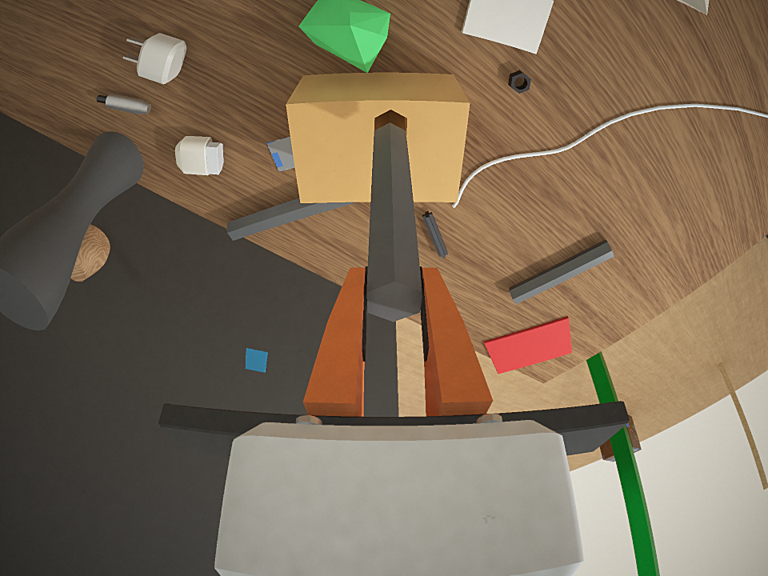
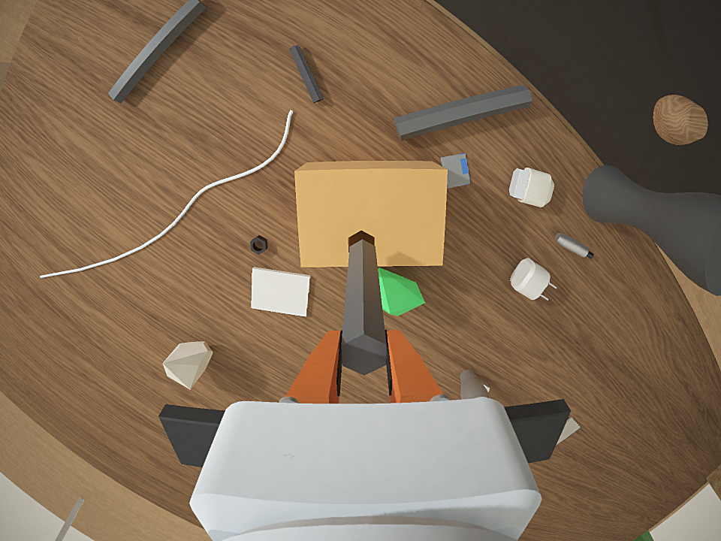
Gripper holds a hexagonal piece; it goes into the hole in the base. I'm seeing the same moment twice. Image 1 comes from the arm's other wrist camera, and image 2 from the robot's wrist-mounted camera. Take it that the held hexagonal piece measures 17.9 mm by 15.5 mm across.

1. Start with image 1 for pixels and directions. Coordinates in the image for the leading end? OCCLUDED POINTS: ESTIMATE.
[389, 138]
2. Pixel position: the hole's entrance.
[390, 126]
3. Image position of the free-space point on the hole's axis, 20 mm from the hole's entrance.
[391, 142]
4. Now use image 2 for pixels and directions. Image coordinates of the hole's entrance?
[361, 244]
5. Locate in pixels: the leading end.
[362, 253]
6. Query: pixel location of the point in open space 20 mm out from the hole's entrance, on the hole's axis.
[361, 255]
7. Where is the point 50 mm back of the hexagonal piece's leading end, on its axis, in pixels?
[363, 288]
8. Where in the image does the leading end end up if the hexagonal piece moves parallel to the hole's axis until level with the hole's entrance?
[362, 245]
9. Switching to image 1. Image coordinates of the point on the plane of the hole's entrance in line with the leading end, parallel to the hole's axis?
[389, 126]
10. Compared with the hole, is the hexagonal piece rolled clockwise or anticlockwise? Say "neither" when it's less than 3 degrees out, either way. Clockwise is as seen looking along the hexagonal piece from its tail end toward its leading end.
neither
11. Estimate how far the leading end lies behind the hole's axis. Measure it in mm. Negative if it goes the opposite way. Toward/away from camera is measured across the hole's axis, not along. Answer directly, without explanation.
0
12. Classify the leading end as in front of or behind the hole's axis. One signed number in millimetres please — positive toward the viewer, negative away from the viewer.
0
